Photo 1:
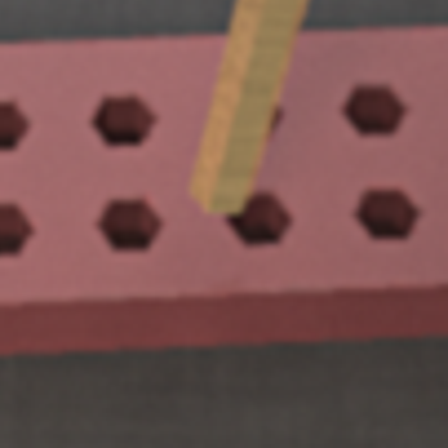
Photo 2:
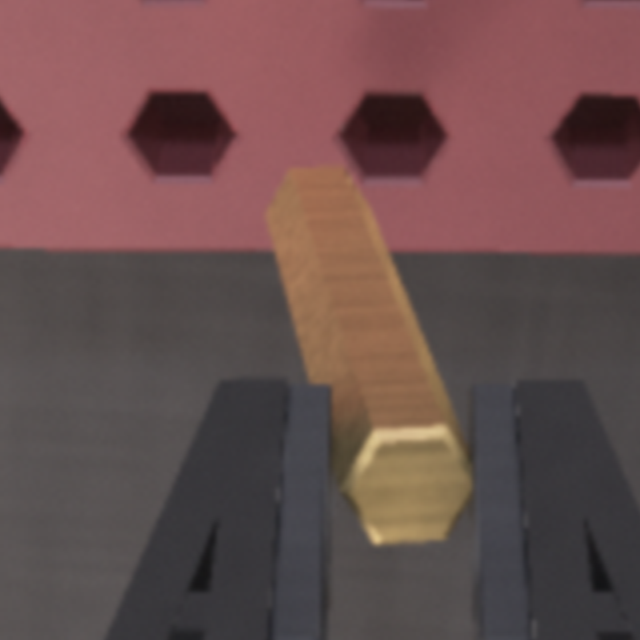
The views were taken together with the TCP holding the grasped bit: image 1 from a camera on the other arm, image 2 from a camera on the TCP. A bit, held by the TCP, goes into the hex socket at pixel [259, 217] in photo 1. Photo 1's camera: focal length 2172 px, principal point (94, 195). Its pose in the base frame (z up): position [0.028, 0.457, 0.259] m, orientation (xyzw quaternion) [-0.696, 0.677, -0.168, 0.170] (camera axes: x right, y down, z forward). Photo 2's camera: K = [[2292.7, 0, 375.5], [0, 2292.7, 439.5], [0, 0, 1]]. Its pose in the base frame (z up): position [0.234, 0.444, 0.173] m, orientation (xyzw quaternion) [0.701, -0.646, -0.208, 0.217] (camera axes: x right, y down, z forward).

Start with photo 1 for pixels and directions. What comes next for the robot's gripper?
Tilt the bit's tail end 5° left and 13° toward the camera, pivoting on its tip. Move the bit 5.2 mm right and 2.2 mm away from the camera. Then guide it straight in.
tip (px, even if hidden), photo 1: (219, 194)
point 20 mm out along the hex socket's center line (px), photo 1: (271, 140)
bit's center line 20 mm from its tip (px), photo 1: (250, 83)
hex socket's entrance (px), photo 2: (393, 139)
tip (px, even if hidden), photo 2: (317, 209)
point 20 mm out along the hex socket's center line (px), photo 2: (392, 273)
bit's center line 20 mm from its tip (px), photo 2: (348, 301)
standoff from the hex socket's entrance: 9.0 mm
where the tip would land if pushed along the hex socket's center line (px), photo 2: (320, 151)
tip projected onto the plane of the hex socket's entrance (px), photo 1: (215, 227)

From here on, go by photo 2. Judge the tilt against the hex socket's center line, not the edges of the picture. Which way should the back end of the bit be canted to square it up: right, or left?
It should be canted left.

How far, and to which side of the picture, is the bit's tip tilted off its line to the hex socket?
7° to the left
